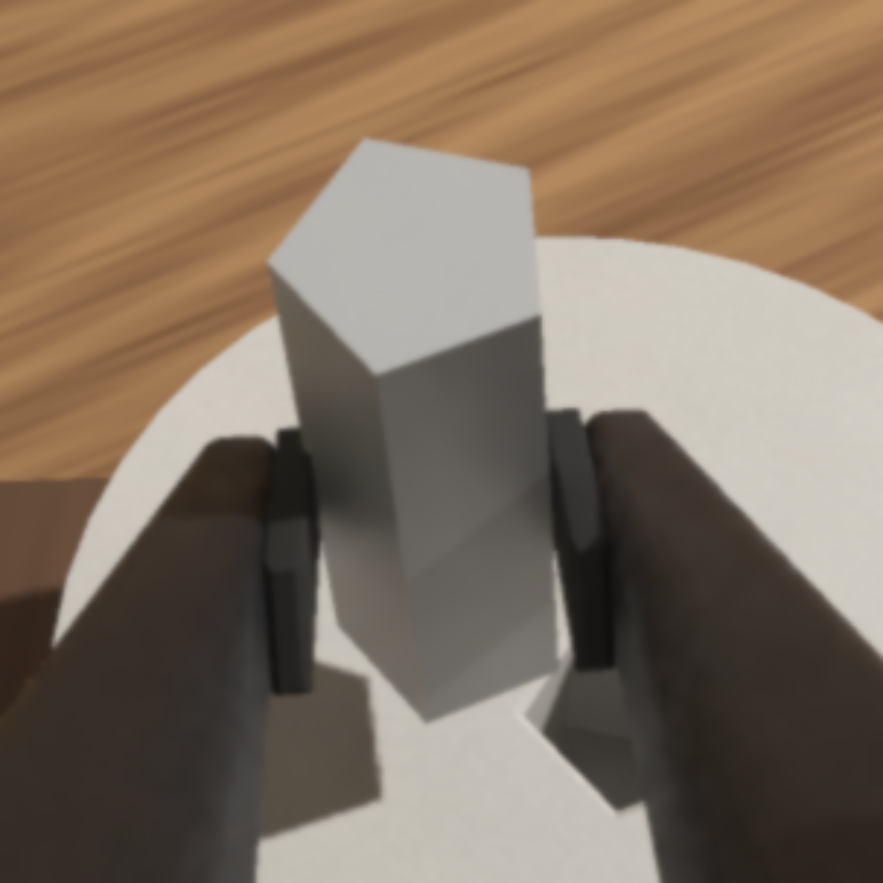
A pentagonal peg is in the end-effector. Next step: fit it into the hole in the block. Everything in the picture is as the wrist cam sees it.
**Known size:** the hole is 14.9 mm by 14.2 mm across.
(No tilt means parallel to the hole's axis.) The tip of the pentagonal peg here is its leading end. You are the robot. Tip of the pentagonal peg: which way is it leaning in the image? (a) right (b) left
a
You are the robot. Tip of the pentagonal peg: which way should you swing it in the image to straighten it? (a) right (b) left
b
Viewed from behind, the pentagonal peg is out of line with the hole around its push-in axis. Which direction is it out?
Clockwise
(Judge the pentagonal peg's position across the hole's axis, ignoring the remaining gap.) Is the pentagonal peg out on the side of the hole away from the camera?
No
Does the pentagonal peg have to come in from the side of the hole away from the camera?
No
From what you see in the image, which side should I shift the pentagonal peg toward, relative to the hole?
The right
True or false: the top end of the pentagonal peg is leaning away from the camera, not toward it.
False
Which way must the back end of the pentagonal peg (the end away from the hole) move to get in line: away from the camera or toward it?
Away from the camera
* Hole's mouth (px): (638, 704)
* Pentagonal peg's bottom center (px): (457, 614)
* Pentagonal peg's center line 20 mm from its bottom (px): (440, 466)
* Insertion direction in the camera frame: [-0.16, 0.63, 0.76]
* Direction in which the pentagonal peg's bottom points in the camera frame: [-0.02, 0.57, 0.82]
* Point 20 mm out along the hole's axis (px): (684, 550)
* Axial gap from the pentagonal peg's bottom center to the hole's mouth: 11.7 mm
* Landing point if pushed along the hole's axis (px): (440, 703)
